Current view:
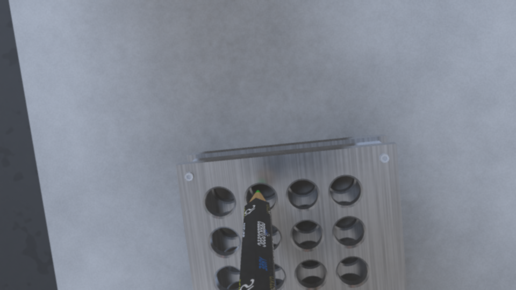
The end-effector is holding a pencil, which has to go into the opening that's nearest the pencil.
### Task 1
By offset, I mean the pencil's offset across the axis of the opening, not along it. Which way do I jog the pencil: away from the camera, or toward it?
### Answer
away
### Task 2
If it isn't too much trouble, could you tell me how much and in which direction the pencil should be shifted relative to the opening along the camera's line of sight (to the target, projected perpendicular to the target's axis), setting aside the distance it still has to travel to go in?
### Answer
4.7 mm away from the camera
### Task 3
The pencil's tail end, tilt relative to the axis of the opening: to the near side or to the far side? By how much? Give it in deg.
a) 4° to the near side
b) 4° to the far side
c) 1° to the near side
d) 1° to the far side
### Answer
b
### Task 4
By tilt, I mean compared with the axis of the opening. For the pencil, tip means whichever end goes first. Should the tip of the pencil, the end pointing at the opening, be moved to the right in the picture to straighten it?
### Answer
Yes
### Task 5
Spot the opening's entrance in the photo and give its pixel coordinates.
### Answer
[260, 199]
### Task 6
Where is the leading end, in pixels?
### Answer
[257, 191]
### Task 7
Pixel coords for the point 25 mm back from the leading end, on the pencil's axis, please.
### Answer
[257, 215]
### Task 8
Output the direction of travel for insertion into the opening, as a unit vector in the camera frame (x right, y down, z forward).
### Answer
[0.08, -0.16, 0.98]
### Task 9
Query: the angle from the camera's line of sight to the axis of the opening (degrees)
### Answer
16
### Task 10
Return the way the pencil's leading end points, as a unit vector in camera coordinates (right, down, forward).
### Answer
[0.00, -0.26, 0.97]
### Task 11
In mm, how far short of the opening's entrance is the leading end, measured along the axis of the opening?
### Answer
6.3 mm
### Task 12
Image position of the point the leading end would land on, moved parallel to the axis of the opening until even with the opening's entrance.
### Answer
[259, 187]
